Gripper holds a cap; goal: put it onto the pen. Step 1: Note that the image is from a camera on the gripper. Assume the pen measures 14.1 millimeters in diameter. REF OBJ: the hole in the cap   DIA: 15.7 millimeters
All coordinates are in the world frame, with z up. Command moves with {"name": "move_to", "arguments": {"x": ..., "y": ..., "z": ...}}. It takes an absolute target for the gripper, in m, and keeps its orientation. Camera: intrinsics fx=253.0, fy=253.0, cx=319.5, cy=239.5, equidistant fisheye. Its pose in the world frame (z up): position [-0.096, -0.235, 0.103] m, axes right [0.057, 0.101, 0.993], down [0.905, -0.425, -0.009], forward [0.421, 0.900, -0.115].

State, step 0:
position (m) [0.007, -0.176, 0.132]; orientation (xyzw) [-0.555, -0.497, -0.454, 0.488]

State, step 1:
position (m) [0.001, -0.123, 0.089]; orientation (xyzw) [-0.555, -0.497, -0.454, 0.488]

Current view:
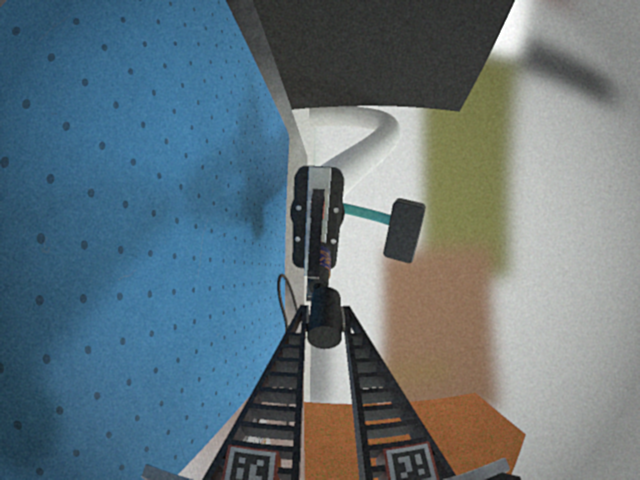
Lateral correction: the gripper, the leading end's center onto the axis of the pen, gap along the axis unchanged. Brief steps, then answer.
Now at [0.001, -0.123, 0.089]
Move by [-0.001, 0.000, -0.005]
x: 0.001 - 0.001 = 0.000
y: -0.123 + 0.000 = -0.123
z: 0.089 - 0.005 = 0.084
Answer: {"name": "move_to", "arguments": {"x": 0.000, "y": -0.123, "z": 0.084}}

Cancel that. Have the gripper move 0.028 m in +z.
{"name": "move_to", "arguments": {"x": 0.001, "y": -0.123, "z": 0.117}}
